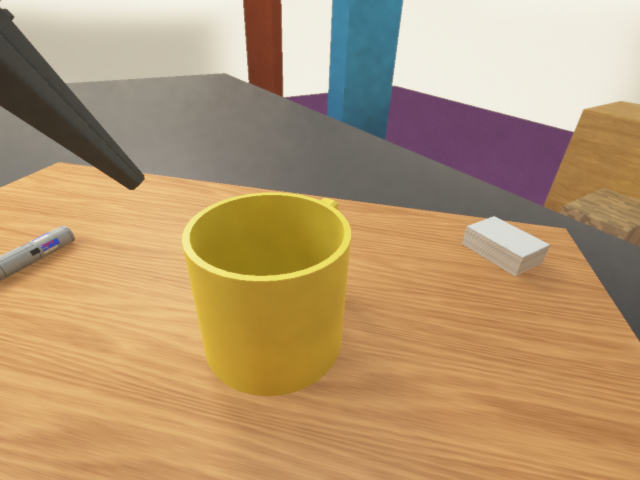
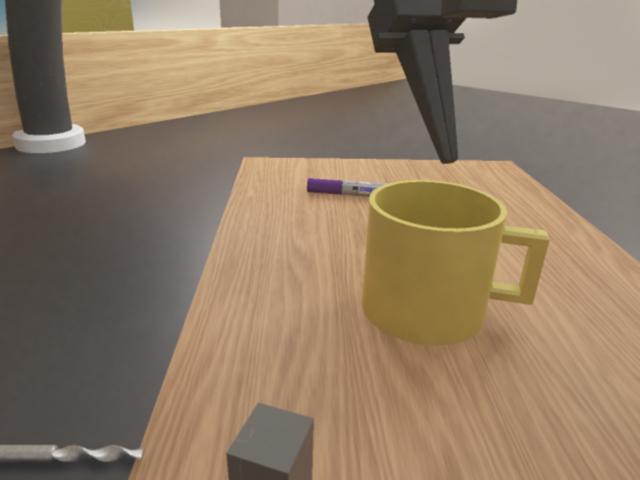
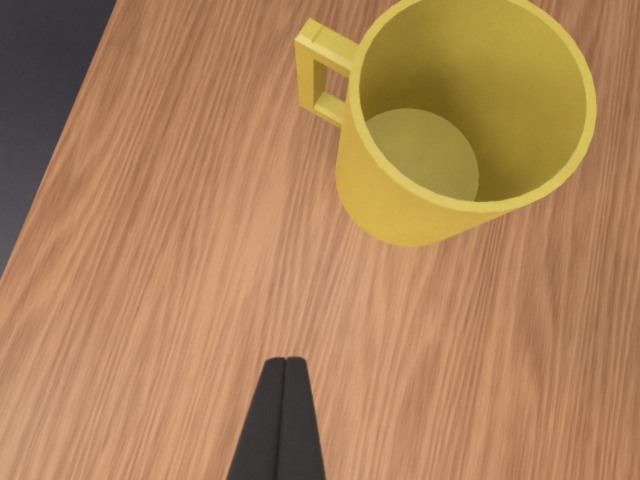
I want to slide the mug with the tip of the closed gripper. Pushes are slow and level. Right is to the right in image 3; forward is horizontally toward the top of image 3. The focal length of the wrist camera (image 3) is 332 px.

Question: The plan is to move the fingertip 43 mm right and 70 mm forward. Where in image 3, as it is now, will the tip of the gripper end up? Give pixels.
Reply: [411, 158]

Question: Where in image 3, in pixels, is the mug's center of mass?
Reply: [417, 144]

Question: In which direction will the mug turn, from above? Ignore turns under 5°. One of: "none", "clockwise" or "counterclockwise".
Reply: none

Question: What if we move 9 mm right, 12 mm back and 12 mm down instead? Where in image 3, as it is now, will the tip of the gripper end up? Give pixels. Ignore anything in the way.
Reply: [315, 393]

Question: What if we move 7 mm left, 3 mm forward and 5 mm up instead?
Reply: [262, 358]

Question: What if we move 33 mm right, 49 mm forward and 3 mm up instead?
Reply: [385, 214]

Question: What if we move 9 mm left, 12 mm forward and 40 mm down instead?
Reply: [275, 317]
